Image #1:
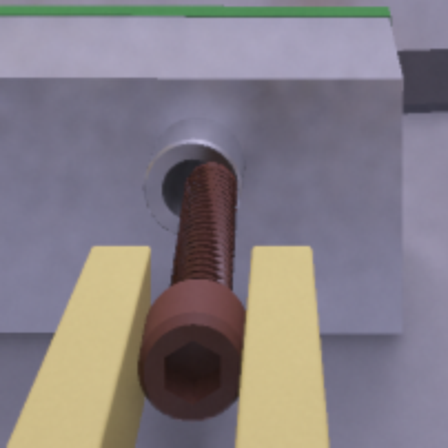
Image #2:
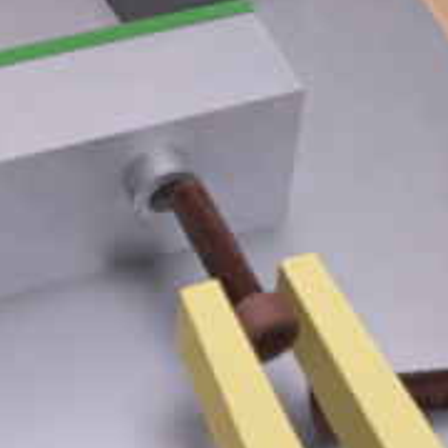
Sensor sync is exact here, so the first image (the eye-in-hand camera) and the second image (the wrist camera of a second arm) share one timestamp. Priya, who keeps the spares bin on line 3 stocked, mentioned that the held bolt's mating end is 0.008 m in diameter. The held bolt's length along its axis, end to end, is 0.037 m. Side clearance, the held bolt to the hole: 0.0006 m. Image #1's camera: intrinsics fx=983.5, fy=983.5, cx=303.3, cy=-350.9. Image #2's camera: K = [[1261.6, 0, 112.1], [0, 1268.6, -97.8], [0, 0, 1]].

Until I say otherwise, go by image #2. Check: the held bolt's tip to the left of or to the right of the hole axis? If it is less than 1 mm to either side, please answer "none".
right
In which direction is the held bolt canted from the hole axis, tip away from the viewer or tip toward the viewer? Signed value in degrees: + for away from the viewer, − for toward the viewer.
-1
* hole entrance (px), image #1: [192, 189]
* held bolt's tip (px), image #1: [211, 188]
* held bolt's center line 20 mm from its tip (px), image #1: [202, 275]
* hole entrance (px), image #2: [169, 196]
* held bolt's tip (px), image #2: [186, 195]
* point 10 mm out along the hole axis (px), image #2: [188, 234]
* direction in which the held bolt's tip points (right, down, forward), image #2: [-0.37, -0.55, 0.75]
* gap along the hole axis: 0.0016 m
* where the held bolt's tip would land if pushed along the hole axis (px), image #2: [183, 189]
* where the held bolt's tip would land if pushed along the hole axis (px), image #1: [212, 182]
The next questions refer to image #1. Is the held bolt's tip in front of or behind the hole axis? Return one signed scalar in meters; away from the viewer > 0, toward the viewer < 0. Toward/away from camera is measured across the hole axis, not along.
-0.0016
